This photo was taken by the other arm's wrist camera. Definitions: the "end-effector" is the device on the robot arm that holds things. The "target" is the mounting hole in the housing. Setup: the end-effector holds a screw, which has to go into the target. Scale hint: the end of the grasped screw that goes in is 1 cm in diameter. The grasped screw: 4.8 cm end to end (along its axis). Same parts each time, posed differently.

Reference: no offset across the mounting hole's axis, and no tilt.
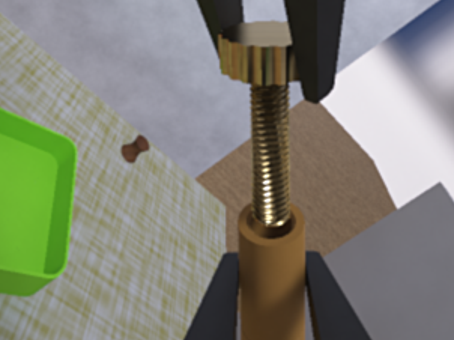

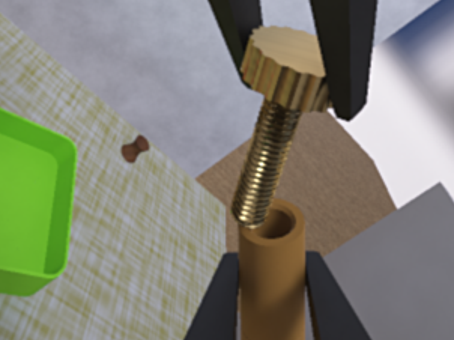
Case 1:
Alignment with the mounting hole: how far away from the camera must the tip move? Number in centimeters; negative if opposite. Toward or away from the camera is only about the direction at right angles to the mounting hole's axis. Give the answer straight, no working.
-0.07
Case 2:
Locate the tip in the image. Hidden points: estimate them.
(247, 213)
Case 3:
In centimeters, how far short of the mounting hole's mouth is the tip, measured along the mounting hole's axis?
0.15 cm

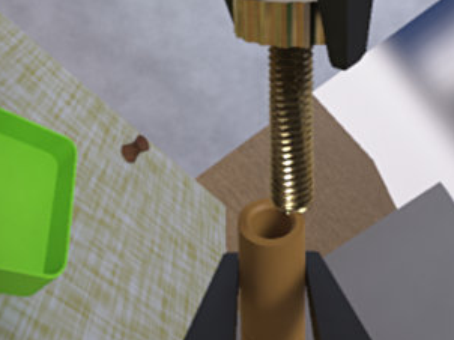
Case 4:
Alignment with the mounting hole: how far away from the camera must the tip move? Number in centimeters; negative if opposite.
1.01
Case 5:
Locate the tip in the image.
(291, 200)
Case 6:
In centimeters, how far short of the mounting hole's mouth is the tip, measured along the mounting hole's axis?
1.31 cm

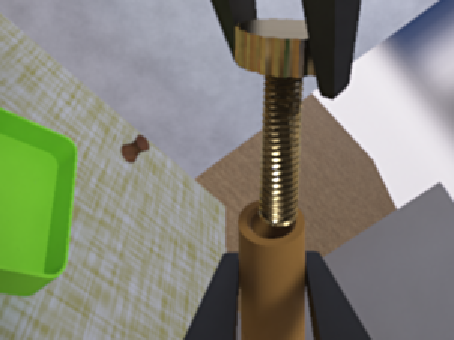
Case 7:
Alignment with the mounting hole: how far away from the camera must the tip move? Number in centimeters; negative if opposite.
0.15
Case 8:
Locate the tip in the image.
(277, 214)
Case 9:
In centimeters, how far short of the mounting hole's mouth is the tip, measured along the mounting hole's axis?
0.29 cm

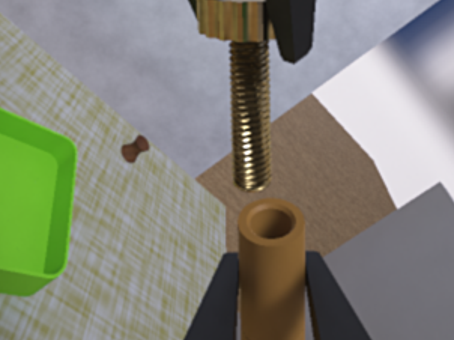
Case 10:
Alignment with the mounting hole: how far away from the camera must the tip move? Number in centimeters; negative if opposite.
0.08
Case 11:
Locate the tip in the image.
(251, 180)
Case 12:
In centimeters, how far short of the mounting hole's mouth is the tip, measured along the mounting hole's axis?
1.16 cm

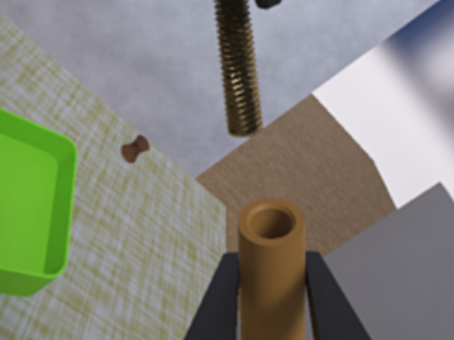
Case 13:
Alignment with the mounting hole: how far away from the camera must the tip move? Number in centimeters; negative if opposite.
-0.73
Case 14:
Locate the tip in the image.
(245, 130)
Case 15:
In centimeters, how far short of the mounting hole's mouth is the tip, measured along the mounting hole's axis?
2.08 cm

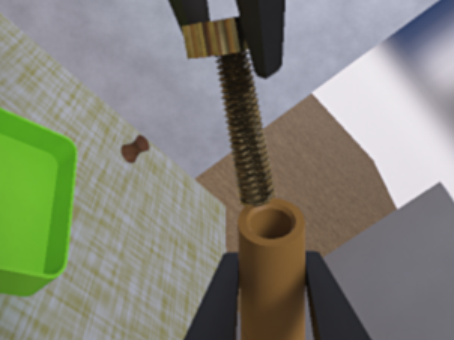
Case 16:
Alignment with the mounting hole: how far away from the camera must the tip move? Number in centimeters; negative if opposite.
-0.29
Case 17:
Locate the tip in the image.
(257, 198)
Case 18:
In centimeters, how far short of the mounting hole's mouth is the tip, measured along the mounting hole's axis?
0.39 cm

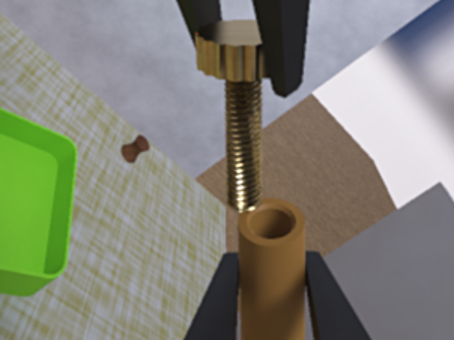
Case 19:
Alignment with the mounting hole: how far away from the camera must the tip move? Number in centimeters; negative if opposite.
-0.69
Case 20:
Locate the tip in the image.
(243, 200)
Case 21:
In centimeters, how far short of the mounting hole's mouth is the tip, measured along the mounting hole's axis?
0.07 cm
